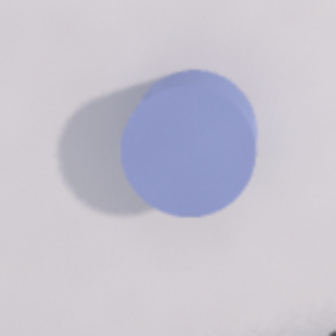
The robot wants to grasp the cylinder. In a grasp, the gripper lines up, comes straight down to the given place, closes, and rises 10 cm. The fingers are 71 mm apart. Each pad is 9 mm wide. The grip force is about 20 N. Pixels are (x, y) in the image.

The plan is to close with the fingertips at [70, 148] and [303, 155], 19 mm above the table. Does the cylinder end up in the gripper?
Yes
